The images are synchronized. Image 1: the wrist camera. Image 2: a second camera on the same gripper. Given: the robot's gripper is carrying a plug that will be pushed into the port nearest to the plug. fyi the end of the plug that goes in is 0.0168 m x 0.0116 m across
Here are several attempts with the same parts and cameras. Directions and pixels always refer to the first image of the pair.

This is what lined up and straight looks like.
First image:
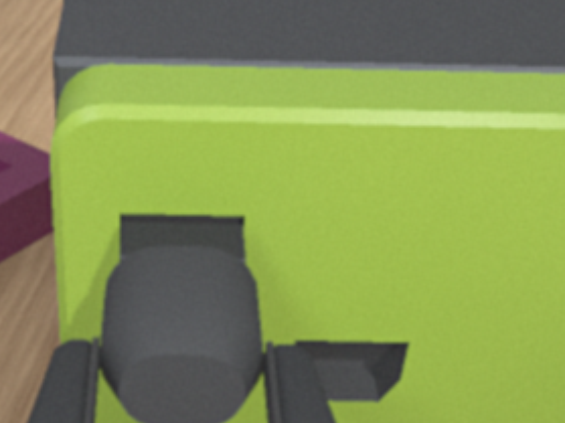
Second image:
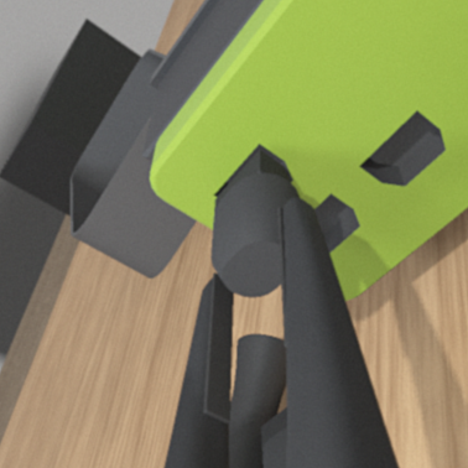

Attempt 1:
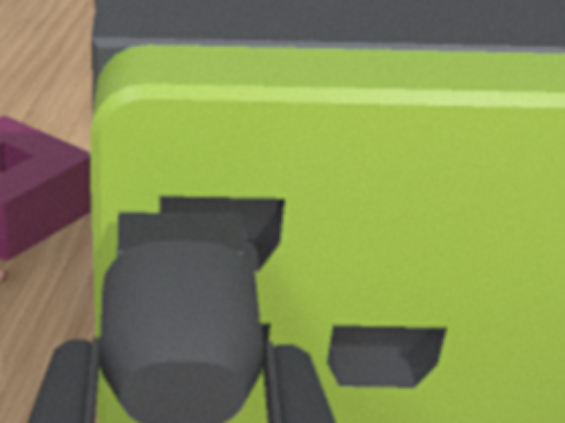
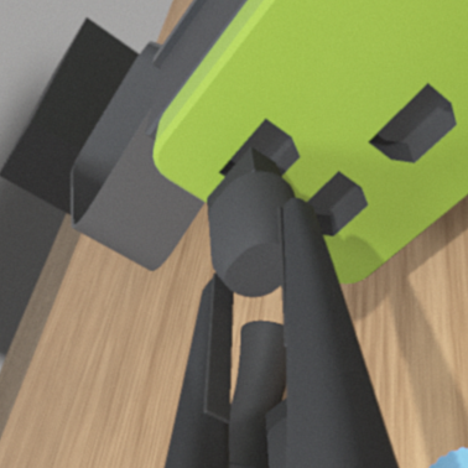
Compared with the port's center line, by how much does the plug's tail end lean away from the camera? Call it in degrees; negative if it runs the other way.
5
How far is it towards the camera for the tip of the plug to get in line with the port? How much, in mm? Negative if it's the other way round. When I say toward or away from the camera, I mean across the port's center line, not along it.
0.0
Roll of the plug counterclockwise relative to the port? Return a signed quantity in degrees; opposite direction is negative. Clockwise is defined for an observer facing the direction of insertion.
0
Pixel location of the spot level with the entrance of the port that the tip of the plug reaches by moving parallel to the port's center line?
(178, 236)
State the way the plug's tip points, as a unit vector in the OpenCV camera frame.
[0.00, -0.75, 0.66]
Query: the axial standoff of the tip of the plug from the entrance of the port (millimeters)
2.2 mm

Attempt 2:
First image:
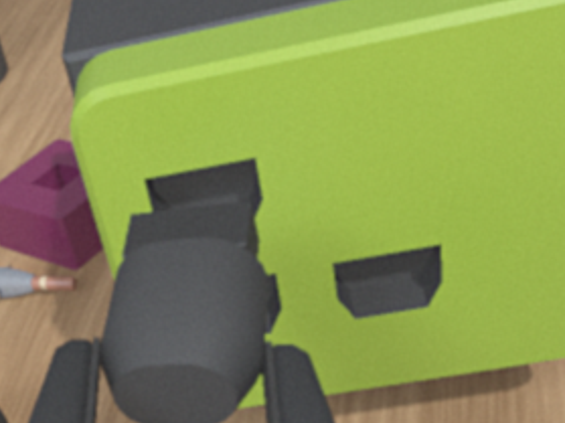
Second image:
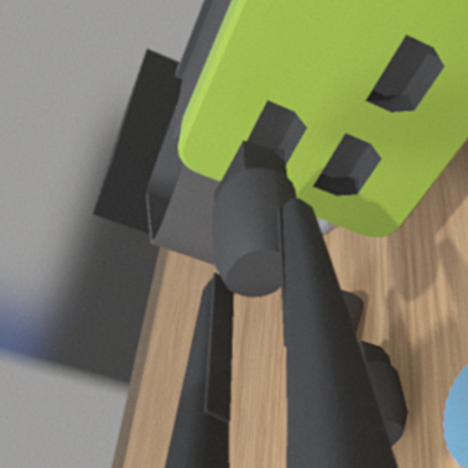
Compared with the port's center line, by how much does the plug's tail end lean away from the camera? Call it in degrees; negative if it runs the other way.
8
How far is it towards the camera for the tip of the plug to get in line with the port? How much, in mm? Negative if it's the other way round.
-6.0
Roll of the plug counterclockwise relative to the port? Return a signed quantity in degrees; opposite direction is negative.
1
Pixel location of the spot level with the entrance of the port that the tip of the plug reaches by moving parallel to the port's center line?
(197, 168)
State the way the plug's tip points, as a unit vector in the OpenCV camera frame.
[0.13, -0.78, 0.62]
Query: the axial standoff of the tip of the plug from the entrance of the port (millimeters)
19.6 mm

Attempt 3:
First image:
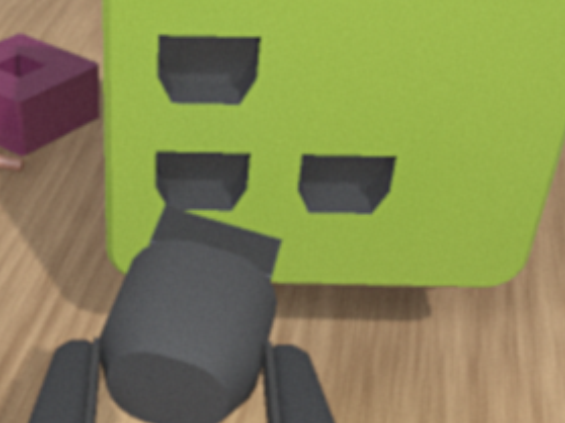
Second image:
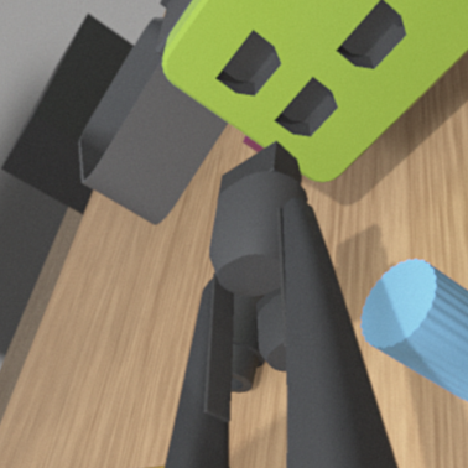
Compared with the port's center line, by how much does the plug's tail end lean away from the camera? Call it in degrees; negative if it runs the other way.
2
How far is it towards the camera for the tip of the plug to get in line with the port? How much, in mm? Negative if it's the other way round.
4.2
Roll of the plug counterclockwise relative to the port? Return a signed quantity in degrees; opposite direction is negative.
-9
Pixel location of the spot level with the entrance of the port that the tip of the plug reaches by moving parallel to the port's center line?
(207, 93)
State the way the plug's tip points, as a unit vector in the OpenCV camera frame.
[0.24, -0.69, 0.68]
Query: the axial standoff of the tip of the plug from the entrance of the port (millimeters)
50.4 mm
